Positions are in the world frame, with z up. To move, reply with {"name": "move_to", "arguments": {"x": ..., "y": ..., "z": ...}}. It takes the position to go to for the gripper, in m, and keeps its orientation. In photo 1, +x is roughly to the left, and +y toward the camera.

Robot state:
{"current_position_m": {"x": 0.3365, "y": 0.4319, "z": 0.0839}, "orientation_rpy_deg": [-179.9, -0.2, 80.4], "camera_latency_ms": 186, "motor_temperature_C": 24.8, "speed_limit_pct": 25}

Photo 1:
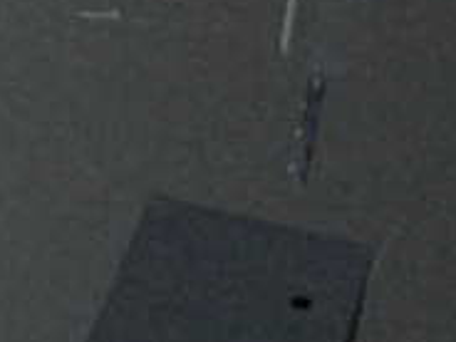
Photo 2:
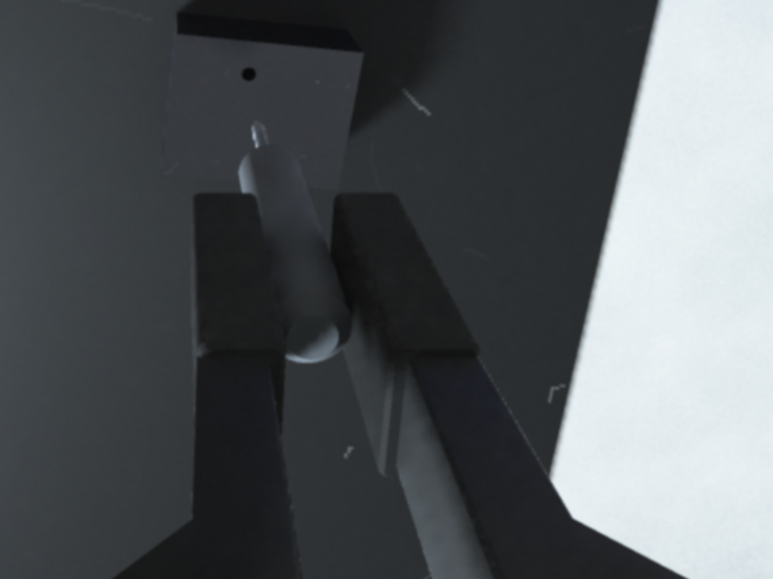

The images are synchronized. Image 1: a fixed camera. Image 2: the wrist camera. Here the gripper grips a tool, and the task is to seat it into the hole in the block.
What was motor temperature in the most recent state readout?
24.8 C

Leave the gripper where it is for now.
{"name": "move_to", "arguments": {"x": 0.3365, "y": 0.4319, "z": 0.0839}}

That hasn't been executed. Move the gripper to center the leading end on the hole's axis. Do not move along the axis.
{"name": "move_to", "arguments": {"x": 0.3335, "y": 0.4325, "z": 0.0839}}
